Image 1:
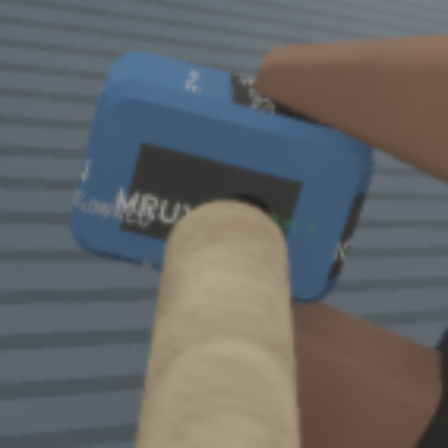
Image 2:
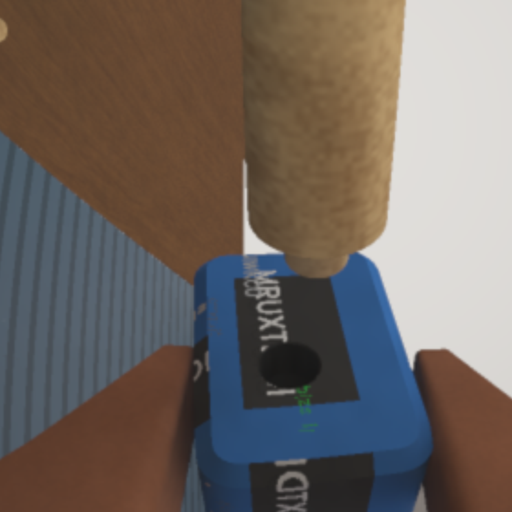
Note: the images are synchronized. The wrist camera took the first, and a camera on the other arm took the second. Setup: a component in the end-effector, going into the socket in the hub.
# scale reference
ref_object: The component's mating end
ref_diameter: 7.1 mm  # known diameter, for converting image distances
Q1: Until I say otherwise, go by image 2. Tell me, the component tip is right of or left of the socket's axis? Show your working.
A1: Tip at (316, 258), socket at (289, 364)
Gap along the axis ≈ 14.0 mm
Pushed straight in, it lands at (311, 343)
Its miss has a component of 21.8 px right
Scale that way ≈ 8.15 px/mm
Offset = 21.8 / 8.15 = 2.7 mm
=> Right
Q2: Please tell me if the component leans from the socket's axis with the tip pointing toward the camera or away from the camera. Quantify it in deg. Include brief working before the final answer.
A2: Tip at (316, 258)
20 mm back along its center line: (320, 96)
If it were straight, that would be at (324, 97)
The difference has a component of 1.0 px away from the camera
At about 4.5 px/mm, that's 1.0 / 4.5 = 0.2 mm
Its back end leans asin(0.2 / 20) = 1° that way, so its tip points toward the camera
=> 1° toward
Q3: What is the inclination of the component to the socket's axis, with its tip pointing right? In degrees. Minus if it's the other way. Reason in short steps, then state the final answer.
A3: Tip at (316, 258)
20 mm back along its center line: (320, 96)
If it were straight, that would be at (324, 97)
The difference has a component of 4.0 px left
At about 10.38 px/mm, that's 4.0 / 10.38 = 0.4 mm
Its back end leans asin(0.4 / 20) = 1° that way, so its tip points right
=> 1
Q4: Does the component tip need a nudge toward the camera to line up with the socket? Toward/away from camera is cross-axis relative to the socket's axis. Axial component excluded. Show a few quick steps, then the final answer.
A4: Image 2: tip at (316, 258), socket at (289, 364)
Image 1: tip at (227, 236), socket at (243, 220)
Let g be the gap along the axis, d the offset away from image 2's camera, and s the offset to the right in image 2
s ≈ 2.7 mm
In image 2 it looks 11.9 mm out along the axis: 0.66 g + 0.75 d - 0.02 s = 11.9
In image 1 it looks -2.2 mm across the axis (right is positive): -0.9 d + 0.43 s = -2.2
Solving: g = 13.9 mm, d = 3.7 mm
=> Yes
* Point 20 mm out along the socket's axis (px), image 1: (246, 285)
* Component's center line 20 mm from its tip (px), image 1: (223, 313)
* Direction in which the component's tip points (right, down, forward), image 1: [0.03, -0.34, 0.94]
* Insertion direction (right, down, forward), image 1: [0.01, -0.33, 0.94]
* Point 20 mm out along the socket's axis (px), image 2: (292, 235)
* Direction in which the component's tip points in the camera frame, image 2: [-0.02, 0.89, 0.46]
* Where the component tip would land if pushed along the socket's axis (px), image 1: (227, 194)
